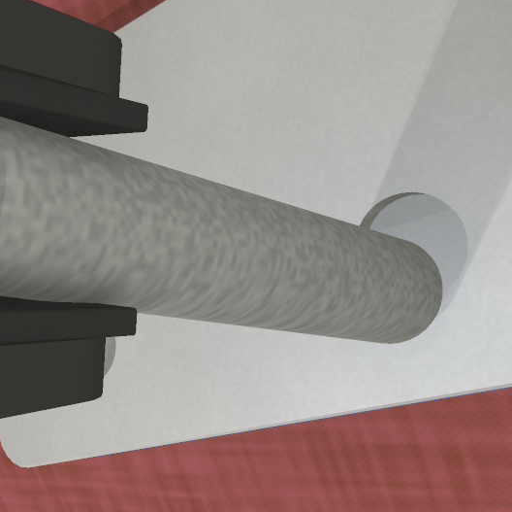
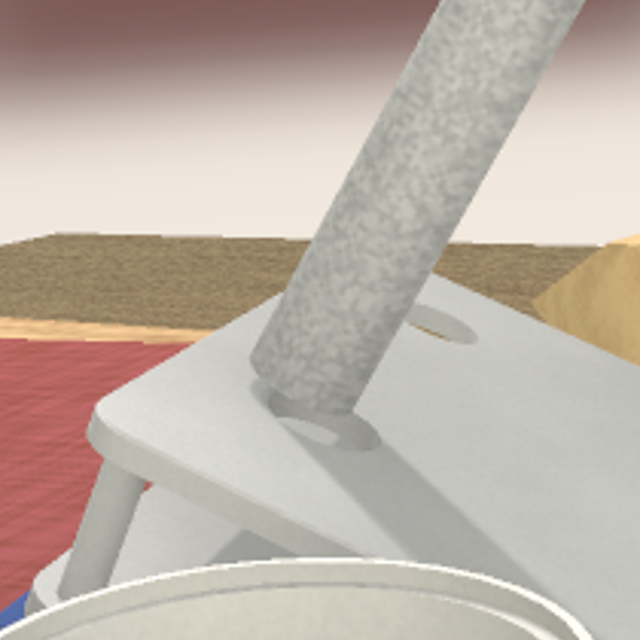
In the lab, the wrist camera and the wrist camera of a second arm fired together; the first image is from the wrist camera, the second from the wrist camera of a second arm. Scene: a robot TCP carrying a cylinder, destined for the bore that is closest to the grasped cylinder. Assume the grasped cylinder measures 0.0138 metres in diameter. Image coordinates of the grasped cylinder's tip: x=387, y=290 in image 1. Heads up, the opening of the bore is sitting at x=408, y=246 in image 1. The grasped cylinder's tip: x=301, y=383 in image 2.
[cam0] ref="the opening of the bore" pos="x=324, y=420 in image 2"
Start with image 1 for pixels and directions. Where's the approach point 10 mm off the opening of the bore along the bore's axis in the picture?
x=377, y=243
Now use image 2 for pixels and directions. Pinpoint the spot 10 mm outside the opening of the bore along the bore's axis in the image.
x=355, y=344
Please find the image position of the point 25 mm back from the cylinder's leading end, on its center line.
x=401, y=200
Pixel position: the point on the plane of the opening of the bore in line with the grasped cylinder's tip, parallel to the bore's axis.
x=296, y=395
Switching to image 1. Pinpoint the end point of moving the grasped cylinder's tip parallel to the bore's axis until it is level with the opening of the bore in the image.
x=393, y=290
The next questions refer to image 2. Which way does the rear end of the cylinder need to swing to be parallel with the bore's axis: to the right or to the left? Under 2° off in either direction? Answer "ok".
left
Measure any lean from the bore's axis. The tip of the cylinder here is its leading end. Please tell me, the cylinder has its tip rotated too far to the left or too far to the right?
Too far to the left.
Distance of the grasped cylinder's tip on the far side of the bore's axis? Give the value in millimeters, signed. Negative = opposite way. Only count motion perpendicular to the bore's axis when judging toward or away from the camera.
4.4
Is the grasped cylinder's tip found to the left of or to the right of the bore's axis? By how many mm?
4.2 mm left
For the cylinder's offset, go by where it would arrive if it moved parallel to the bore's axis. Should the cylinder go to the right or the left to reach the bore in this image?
The right
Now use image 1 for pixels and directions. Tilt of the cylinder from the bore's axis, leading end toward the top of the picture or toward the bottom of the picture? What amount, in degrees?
5.6° down
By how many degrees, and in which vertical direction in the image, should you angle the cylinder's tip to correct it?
5.6° up
